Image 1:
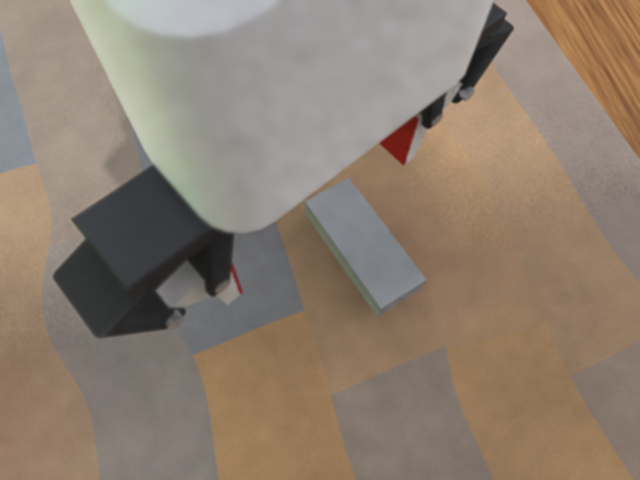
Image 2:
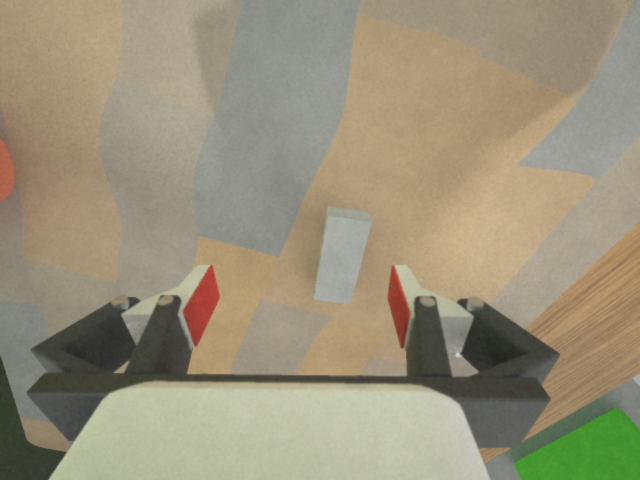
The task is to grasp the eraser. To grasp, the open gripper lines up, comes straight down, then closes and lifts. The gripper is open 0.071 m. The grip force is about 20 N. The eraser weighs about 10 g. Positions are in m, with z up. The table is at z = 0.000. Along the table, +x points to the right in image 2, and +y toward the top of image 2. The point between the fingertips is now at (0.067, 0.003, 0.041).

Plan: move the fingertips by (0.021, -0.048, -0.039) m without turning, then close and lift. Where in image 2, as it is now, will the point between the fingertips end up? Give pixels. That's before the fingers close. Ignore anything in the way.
(344, 303)

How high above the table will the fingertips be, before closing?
0.002 m

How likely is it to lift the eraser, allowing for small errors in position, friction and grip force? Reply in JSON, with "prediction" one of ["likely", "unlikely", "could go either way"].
{"prediction": "unlikely"}
